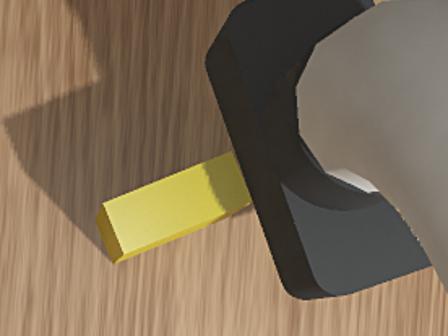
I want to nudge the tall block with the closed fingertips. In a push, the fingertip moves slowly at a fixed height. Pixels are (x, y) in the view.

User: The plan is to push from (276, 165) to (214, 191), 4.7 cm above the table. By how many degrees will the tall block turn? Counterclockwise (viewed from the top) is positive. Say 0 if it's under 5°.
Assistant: 0
